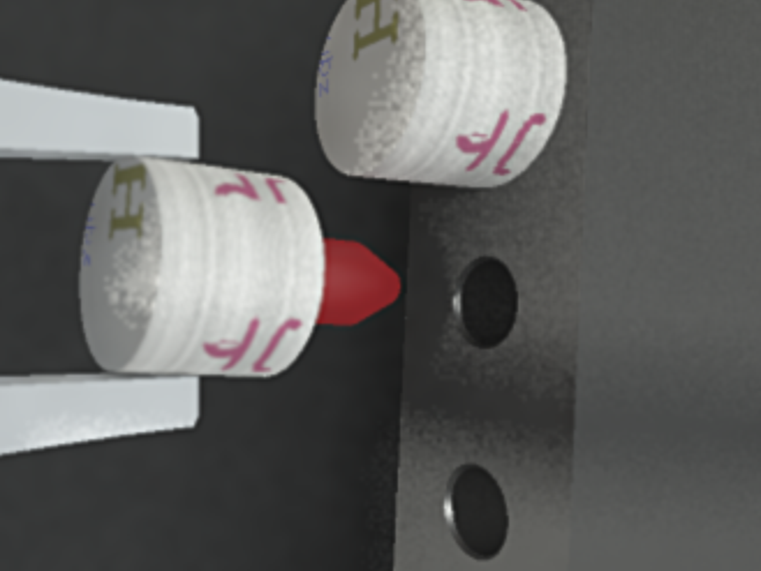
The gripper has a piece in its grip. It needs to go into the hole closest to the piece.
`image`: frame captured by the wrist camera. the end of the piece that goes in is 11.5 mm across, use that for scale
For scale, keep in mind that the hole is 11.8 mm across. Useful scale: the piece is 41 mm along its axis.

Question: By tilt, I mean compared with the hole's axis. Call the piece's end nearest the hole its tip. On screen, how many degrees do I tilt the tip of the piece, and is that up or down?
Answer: 2°, up

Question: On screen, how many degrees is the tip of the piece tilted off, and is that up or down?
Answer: 2°, down

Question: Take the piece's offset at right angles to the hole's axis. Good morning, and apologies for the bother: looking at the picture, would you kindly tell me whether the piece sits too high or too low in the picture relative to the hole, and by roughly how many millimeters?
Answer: Too high, by 2 mm

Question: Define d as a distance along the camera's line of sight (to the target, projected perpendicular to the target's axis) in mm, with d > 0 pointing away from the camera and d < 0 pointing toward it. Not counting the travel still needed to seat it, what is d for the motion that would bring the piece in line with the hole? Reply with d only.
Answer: -5

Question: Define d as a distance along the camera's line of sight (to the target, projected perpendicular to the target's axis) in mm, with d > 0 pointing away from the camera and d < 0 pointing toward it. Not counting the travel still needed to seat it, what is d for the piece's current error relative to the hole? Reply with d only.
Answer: 5

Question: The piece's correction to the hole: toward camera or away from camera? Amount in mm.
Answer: Toward camera, 5 mm.

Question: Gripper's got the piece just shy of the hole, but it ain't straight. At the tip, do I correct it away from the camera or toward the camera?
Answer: Toward
